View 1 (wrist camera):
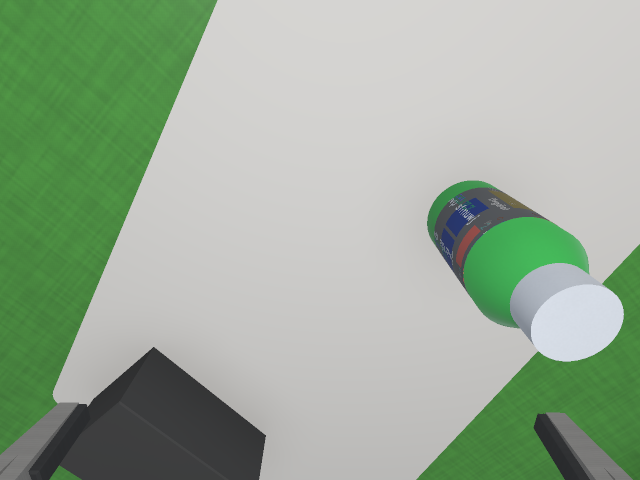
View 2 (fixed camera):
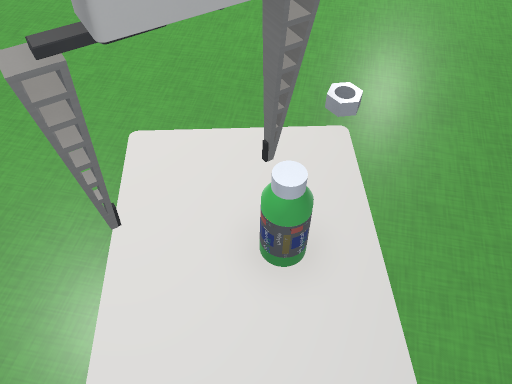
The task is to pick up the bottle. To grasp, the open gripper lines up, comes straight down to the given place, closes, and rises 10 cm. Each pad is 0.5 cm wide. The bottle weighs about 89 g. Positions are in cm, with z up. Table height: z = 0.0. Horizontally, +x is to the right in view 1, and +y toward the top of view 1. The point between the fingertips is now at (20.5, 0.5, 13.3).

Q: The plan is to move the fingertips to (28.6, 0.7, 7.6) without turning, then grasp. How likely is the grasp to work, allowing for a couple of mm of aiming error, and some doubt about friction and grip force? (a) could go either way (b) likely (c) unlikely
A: b
